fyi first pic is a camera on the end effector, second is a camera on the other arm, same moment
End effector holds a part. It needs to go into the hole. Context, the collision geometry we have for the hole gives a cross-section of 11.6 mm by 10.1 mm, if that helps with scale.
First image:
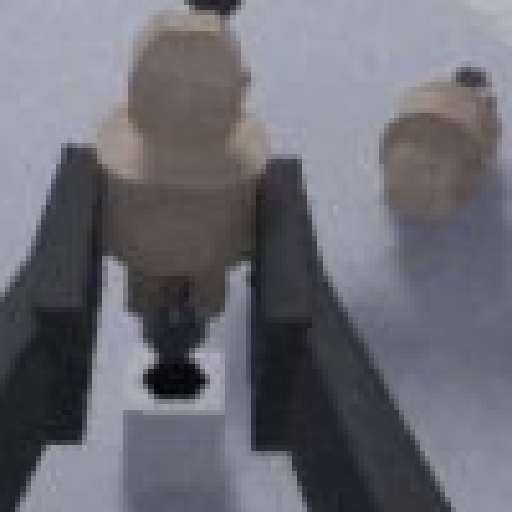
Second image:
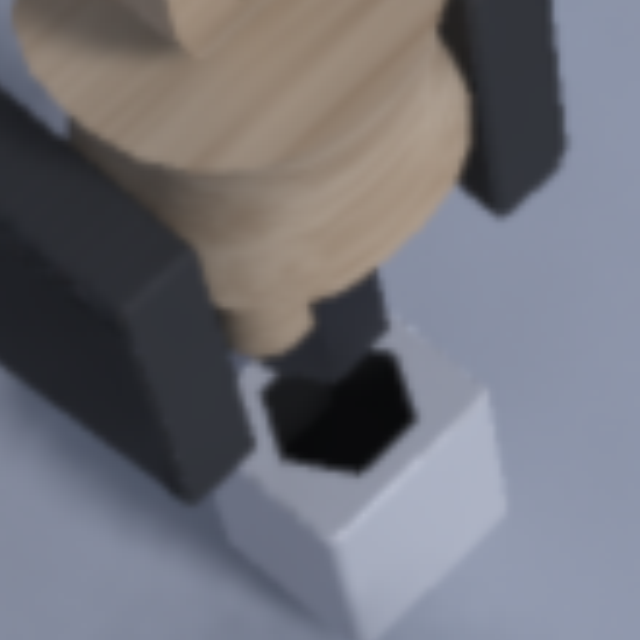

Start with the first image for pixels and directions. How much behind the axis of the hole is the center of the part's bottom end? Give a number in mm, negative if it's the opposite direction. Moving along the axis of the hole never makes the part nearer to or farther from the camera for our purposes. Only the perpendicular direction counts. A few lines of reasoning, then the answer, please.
The first image: leading end at (173, 343), hole at (175, 379)
The second image: leading end at (317, 327), hole at (338, 406)
Let g be the gap along the axis, d the offset away from the first image's camera, and s the offset to the right in the first image
s ≈ -0.6 mm
In the first image it looks 6.1 mm out along the axis: 0.71 g + 0.71 d = 6.1
In the second image it looks 5.8 mm out along the axis: 0.49 g - 0.73 d - 0.47 s = 5.8
Solving: g = 9.7 mm, d = -1.1 mm
So: -1.1
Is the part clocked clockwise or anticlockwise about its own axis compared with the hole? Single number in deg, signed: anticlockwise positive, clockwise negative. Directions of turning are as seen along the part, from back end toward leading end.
0
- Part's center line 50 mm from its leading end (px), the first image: (185, 88)
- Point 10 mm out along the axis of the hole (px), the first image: (177, 337)
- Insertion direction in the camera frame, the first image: [-0.09, 0.81, 0.58]
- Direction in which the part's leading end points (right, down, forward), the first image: [-0.09, 0.81, 0.58]
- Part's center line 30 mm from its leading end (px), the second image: (256, 89)
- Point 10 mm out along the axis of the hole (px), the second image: (321, 339)
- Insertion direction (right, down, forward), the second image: [0.01, 0.35, 0.94]
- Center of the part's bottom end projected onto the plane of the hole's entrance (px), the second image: (334, 392)
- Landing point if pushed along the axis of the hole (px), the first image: (171, 384)
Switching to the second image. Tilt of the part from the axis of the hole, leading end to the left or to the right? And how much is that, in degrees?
0°
